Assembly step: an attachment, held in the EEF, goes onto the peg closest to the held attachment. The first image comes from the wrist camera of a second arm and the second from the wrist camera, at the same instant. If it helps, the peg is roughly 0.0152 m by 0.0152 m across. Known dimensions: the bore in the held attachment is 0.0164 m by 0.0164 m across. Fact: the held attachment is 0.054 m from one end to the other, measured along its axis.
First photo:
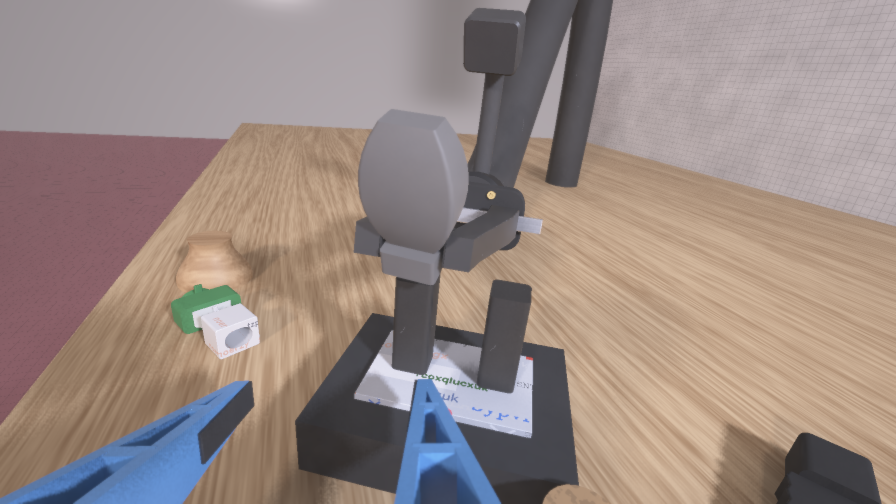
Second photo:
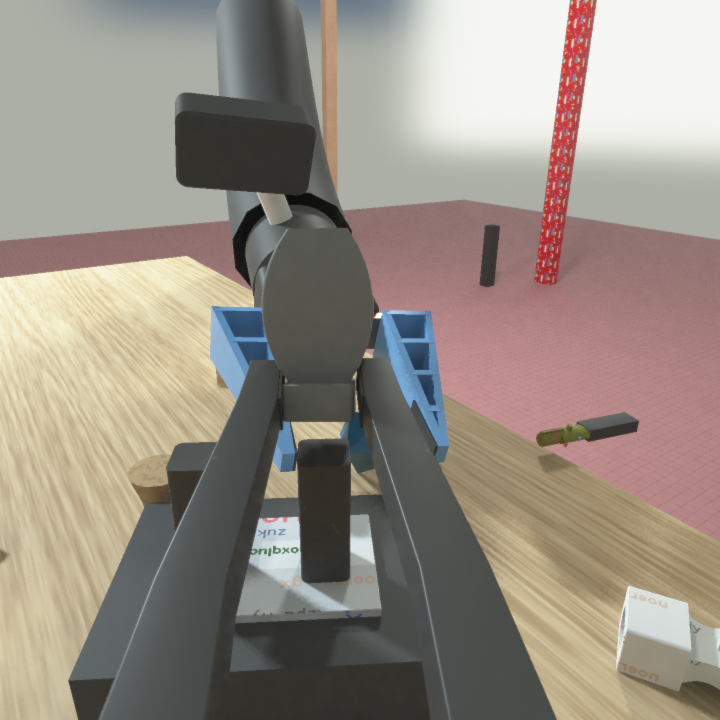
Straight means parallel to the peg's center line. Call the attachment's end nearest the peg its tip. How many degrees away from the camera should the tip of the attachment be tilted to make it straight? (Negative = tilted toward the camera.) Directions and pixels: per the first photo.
-17°
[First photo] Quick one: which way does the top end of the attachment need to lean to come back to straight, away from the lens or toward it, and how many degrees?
Away from the lens, 17°
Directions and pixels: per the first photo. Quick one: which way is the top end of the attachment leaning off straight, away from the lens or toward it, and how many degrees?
Toward the lens, 17°
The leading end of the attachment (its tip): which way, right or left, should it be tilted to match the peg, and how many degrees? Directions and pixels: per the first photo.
Left, 4°
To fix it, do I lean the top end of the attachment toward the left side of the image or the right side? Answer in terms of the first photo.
Right side
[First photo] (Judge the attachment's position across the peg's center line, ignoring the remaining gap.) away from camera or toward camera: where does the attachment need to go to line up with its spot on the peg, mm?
away from camera, 6.4 mm
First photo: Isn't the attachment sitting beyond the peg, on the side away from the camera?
No
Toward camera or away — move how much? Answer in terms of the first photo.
6.4 mm away from the camera.
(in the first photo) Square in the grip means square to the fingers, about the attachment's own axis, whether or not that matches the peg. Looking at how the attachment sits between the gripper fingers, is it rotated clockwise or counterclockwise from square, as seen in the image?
Clockwise
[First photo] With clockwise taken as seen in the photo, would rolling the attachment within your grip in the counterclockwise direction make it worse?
No
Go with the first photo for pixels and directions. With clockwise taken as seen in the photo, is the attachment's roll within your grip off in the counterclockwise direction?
No
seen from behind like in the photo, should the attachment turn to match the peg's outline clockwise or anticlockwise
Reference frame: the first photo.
anticlockwise
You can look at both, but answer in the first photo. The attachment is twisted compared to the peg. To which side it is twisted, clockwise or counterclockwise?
Clockwise
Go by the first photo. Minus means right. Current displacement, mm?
1.0 mm
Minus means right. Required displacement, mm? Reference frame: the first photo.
-1.0 mm
